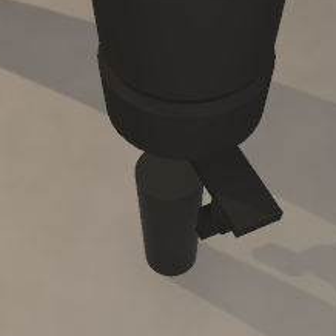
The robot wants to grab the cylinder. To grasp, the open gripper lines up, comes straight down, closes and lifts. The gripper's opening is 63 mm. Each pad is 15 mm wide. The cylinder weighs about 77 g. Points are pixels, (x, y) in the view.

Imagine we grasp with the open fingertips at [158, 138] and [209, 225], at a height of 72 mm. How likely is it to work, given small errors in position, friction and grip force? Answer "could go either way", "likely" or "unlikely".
likely
